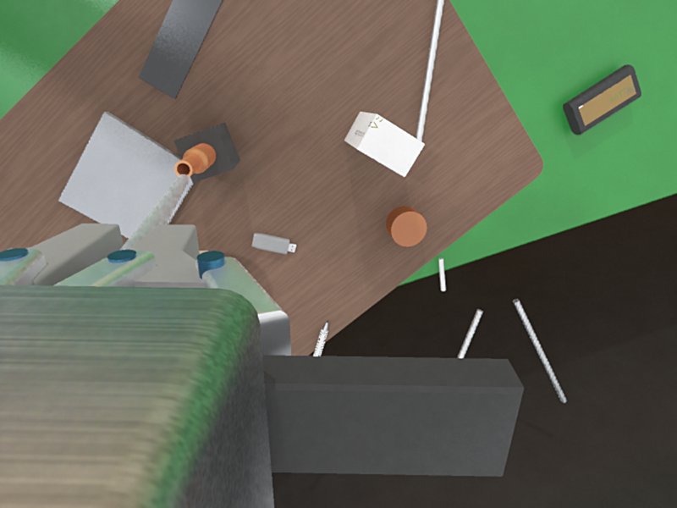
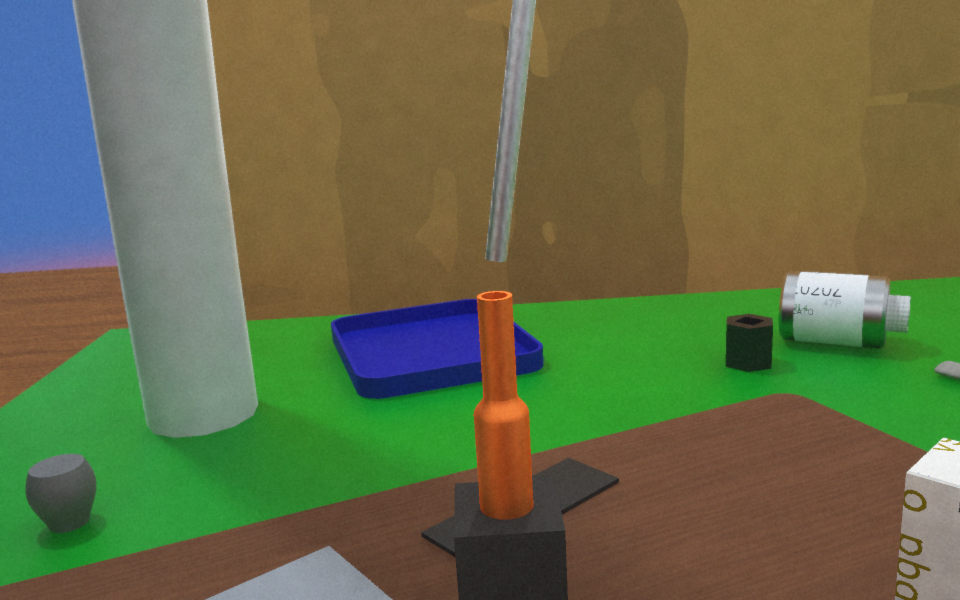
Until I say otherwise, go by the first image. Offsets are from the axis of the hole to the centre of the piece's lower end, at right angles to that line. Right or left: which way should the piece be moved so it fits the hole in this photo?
left
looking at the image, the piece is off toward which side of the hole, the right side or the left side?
the right side
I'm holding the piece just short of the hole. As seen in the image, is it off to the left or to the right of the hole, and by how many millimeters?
To the right, 2.2 mm
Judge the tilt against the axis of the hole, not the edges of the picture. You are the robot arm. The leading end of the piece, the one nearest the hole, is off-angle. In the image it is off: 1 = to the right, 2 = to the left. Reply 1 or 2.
2
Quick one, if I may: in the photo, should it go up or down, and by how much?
Up, 3.9 mm
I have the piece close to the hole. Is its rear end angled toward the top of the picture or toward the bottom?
Top
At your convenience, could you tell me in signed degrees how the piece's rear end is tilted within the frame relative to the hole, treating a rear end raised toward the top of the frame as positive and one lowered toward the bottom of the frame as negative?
+4°
